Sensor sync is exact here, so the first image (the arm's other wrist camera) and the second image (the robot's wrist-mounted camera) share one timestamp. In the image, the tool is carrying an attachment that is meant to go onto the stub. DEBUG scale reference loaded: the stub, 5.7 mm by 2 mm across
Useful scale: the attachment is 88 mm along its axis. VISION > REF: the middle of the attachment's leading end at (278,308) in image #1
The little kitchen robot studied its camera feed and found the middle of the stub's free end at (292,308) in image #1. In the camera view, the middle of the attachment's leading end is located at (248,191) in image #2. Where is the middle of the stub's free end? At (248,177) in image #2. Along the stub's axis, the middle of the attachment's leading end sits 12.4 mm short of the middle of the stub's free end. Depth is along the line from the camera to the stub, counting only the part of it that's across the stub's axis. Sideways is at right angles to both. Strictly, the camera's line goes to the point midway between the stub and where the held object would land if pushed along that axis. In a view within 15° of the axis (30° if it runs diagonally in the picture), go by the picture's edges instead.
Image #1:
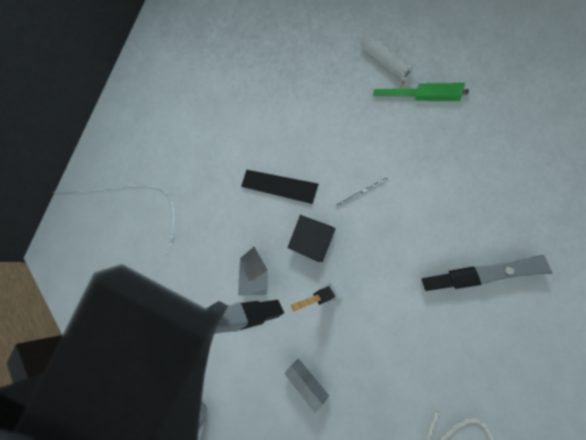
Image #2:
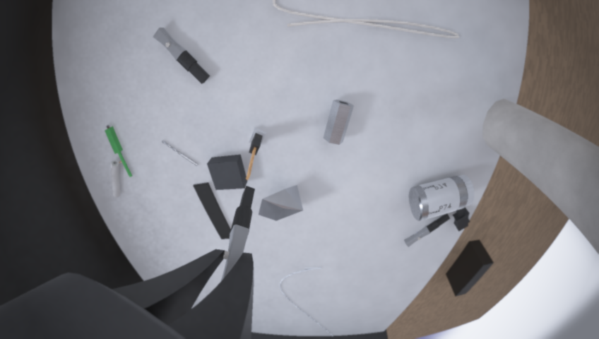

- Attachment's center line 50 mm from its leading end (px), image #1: (228,318)
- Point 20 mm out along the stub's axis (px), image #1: (278,313)
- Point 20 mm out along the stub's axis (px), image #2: (245,191)
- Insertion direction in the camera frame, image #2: [-0.07, -0.54, 0.84]
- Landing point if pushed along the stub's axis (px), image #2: (250,182)
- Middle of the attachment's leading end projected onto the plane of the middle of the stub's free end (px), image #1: (286,305)
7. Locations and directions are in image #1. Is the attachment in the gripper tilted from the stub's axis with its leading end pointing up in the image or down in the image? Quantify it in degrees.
Down, 5 degrees
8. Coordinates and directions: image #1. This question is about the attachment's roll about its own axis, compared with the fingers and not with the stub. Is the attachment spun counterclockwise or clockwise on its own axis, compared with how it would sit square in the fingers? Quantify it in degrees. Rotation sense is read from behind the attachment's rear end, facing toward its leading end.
Clockwise, 26 degrees
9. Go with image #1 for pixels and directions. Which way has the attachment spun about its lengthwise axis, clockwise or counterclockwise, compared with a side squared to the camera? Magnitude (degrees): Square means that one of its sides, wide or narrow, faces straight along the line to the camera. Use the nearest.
Counterclockwise, 20 degrees
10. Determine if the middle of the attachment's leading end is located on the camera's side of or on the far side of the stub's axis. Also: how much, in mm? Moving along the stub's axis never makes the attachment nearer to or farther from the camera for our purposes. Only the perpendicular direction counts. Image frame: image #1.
Far side, 5 mm
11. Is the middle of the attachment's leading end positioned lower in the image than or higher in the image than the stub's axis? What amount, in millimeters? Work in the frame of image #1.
Higher, 4 mm
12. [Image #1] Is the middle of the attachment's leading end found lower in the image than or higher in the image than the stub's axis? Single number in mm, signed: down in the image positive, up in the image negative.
-4
